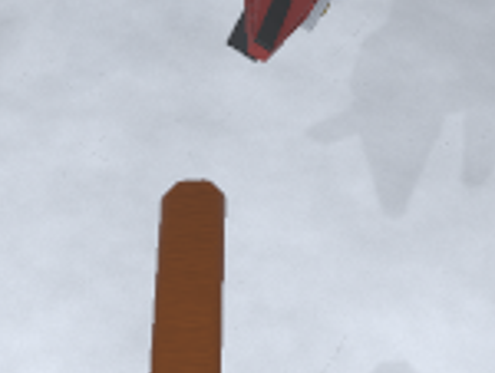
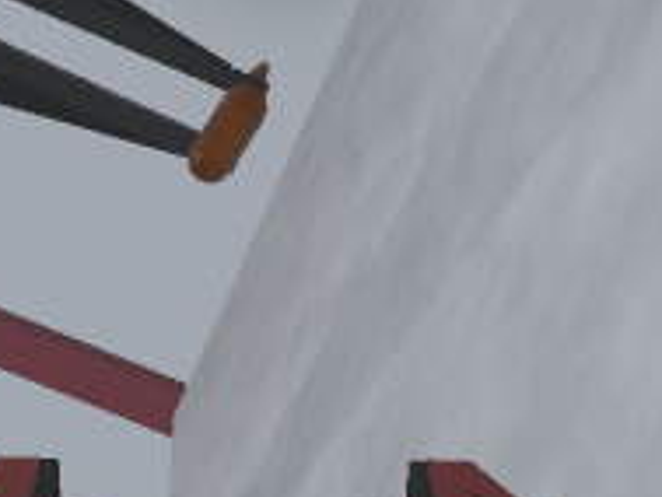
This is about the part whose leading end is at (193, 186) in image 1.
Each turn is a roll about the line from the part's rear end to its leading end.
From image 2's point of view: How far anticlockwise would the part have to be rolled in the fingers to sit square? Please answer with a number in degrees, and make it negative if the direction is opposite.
10
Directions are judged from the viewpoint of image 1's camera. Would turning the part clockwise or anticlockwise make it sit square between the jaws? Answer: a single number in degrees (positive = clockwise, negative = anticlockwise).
10
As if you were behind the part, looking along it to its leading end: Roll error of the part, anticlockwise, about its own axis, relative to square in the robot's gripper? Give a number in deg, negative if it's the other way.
10
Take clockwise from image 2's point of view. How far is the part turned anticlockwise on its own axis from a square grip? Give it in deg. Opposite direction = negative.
-10
